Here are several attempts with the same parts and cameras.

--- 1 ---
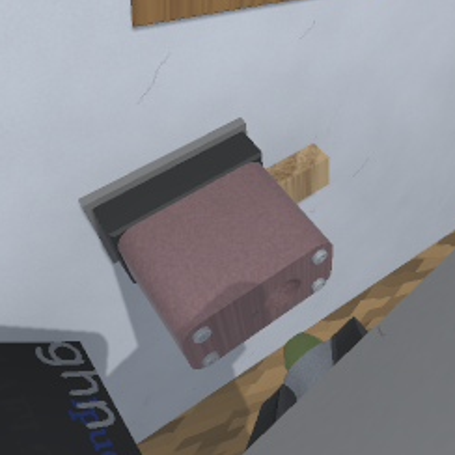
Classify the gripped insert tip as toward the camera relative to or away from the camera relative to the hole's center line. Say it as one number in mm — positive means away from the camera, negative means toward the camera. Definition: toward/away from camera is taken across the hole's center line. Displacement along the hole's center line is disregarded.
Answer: -2.2
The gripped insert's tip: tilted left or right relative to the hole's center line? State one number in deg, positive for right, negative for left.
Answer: 0
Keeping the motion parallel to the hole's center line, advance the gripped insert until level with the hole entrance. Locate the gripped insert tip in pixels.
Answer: (265, 304)
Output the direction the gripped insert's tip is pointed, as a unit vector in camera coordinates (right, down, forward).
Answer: [-0.63, -0.64, 0.44]

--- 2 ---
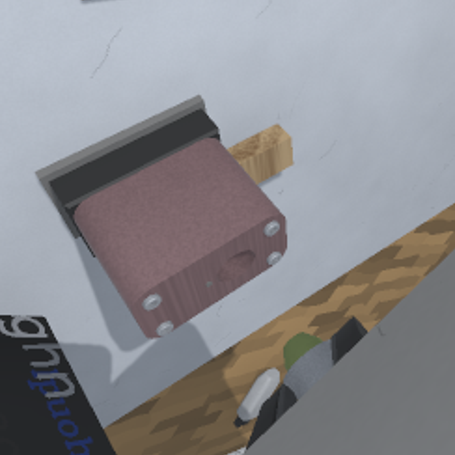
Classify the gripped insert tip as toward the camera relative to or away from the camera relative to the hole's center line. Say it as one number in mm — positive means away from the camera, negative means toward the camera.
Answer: 0.0
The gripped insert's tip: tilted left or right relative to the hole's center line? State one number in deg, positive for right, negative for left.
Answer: 0
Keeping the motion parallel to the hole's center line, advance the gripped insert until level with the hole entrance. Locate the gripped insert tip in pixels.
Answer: (236, 266)
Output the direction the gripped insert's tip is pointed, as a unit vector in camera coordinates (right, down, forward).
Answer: [-0.63, -0.64, 0.44]

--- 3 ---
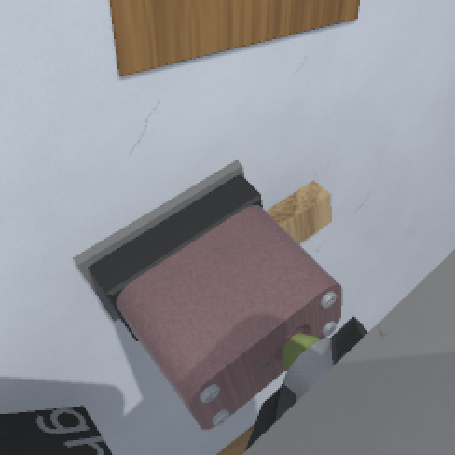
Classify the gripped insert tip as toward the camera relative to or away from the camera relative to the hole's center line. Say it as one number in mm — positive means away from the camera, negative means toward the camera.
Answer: -0.4
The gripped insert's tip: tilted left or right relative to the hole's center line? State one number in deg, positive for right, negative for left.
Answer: 0
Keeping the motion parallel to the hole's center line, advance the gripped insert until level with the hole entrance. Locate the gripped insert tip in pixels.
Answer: (291, 342)
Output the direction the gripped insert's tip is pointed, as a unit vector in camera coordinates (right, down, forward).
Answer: [-0.67, -0.57, 0.47]

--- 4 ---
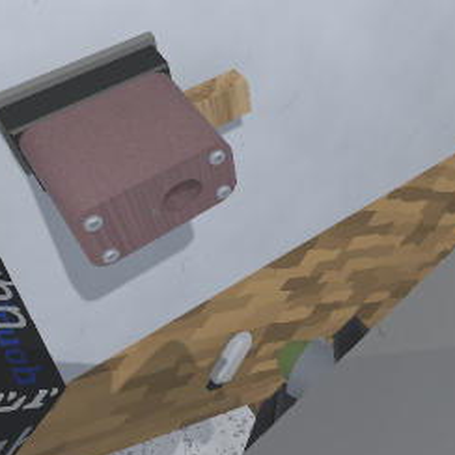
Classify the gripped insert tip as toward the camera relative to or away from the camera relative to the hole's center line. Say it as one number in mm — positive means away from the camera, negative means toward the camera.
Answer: 10.7
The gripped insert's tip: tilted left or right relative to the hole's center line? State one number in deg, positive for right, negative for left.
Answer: -19
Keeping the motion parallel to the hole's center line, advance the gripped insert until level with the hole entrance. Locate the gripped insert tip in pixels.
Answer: (184, 218)
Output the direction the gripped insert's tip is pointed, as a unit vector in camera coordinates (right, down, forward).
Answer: [-0.84, -0.39, 0.38]

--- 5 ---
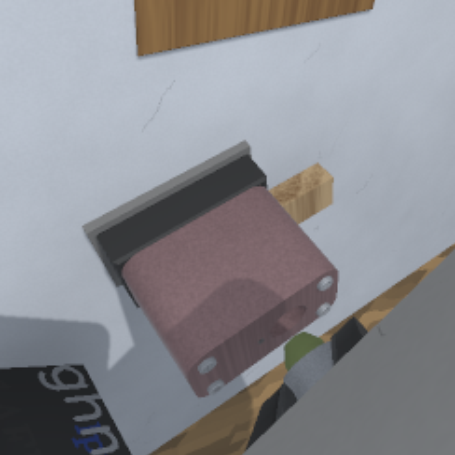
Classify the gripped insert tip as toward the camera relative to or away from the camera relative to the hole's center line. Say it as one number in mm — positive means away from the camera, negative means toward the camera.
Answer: -5.0
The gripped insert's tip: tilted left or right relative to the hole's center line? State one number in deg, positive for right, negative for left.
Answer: 2
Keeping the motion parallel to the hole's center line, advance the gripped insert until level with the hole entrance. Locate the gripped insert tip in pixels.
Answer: (279, 320)
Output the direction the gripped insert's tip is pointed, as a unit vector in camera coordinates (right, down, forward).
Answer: [-0.60, -0.68, 0.41]

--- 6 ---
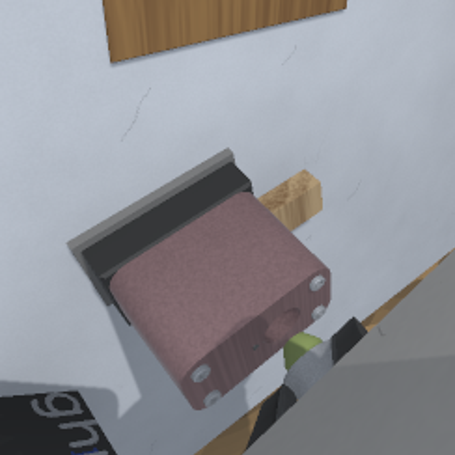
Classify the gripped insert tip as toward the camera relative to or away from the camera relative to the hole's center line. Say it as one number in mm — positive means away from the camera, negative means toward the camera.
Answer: -1.4
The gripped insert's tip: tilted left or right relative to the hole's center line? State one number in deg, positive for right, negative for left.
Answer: 4
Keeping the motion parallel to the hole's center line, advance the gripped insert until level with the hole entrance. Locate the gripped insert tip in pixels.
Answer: (279, 325)
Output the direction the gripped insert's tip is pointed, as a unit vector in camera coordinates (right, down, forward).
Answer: [-0.63, -0.64, 0.44]

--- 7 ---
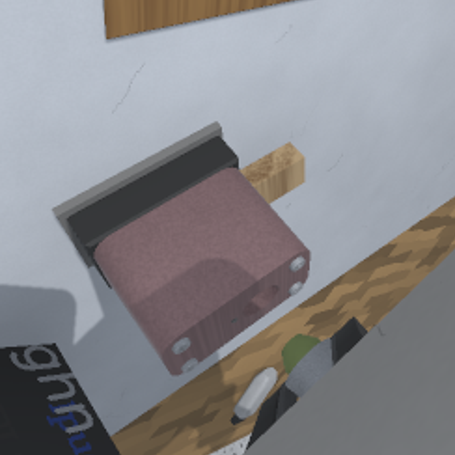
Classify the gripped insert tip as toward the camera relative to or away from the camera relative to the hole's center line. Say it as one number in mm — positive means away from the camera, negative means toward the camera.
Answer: -5.6
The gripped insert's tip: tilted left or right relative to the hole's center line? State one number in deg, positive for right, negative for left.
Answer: -5
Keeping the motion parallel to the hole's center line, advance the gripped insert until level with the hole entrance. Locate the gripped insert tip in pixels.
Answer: (254, 297)
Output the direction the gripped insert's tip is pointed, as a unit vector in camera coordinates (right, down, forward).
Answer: [-0.71, -0.59, 0.39]
